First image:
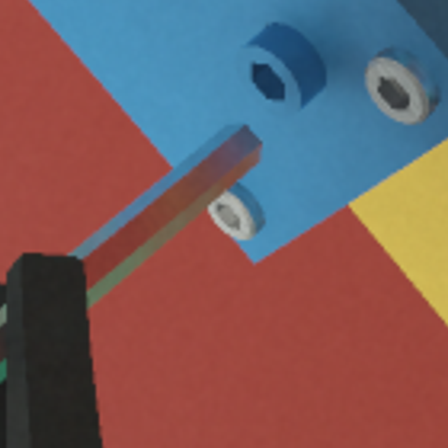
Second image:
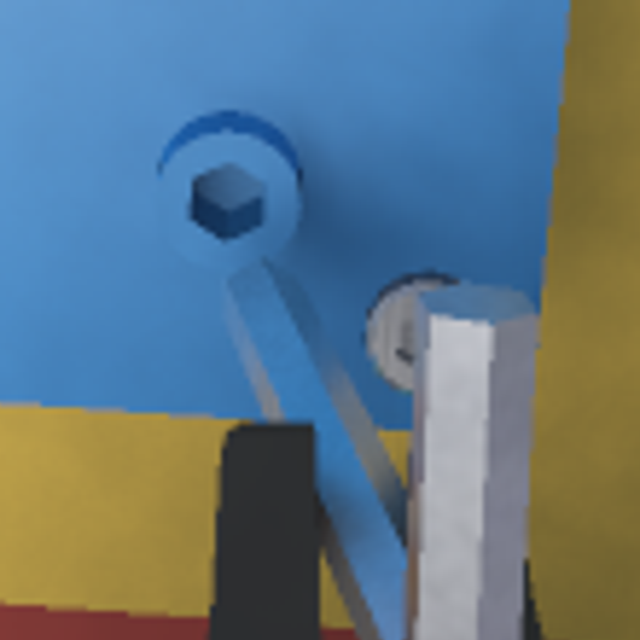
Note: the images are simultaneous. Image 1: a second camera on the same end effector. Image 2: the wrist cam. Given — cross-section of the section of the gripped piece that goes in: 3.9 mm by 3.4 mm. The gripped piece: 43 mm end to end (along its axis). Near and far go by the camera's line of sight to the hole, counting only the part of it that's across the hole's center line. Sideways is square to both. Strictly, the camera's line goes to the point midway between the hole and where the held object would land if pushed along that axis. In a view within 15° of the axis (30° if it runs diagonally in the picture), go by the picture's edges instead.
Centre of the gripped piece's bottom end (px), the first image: [245, 141]
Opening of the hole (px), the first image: [267, 82]
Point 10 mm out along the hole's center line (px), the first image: [186, 152]
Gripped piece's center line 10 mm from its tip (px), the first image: [167, 207]
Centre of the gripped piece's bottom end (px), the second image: [259, 296]
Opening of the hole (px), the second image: [227, 201]
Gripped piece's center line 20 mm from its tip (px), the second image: [339, 466]
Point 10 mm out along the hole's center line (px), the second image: [222, 272]
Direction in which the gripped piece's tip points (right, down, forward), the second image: [-0.09, -0.27, 0.96]
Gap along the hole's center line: 6.3 mm
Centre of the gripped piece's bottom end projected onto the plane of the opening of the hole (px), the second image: [261, 251]
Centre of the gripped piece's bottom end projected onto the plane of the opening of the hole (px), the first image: [295, 96]
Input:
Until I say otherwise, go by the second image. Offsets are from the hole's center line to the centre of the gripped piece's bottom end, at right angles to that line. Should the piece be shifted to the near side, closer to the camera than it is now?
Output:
Yes
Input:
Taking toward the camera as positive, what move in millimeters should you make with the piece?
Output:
2.4 mm
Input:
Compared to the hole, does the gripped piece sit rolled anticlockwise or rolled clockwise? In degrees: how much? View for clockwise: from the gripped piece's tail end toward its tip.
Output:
2.1° anticlockwise
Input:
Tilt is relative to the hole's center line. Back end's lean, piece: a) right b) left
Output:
a
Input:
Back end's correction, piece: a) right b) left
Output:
b
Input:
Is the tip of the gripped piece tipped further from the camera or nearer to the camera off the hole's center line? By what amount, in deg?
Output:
1.0° further
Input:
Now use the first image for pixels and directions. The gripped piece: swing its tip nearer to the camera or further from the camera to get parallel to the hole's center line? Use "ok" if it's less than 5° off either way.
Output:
Nearer
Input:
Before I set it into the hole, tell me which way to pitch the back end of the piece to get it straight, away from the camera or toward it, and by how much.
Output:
Away from the camera by 9.6°
